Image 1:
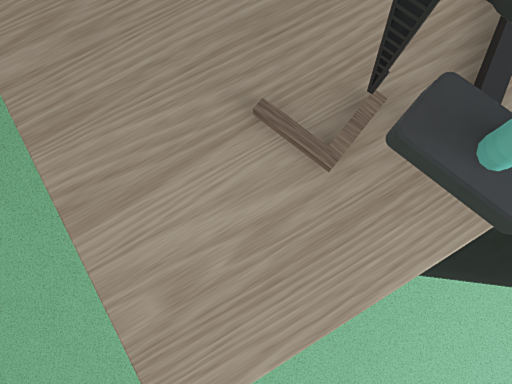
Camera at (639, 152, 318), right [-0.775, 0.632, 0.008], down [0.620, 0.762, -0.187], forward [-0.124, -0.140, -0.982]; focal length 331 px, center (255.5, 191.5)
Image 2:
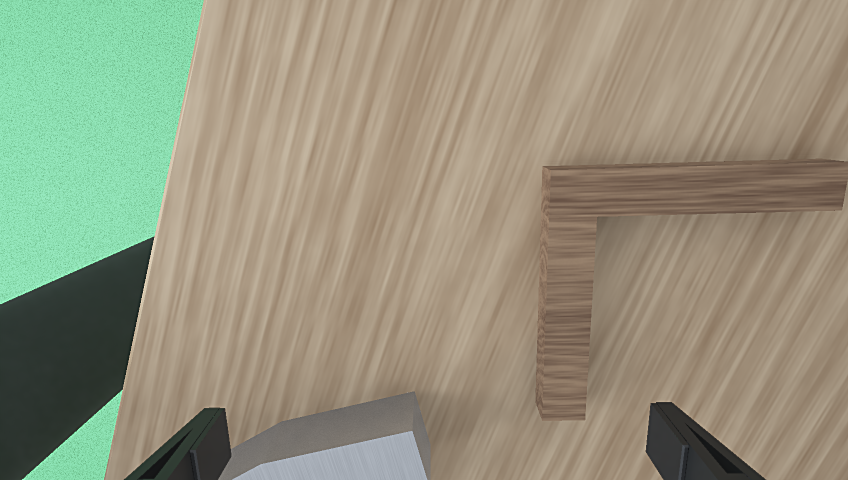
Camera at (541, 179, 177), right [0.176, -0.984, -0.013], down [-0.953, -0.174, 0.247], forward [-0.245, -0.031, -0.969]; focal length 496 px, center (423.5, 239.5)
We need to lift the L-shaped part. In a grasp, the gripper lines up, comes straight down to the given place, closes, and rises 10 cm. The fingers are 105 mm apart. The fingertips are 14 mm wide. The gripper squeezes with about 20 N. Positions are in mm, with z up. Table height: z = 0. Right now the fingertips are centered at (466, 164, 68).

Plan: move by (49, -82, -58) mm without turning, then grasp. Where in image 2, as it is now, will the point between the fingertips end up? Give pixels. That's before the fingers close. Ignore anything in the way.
(694, 242)

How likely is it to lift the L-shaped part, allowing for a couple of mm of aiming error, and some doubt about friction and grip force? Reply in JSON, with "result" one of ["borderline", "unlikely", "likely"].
{"result": "borderline"}

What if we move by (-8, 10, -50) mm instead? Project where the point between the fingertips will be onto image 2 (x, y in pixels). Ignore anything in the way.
(403, 355)

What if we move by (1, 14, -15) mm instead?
(388, 386)

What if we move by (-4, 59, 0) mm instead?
(200, 406)

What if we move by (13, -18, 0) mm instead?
(517, 394)

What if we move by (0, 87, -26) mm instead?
(146, 328)

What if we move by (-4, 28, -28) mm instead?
(342, 370)

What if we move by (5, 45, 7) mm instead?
(248, 396)
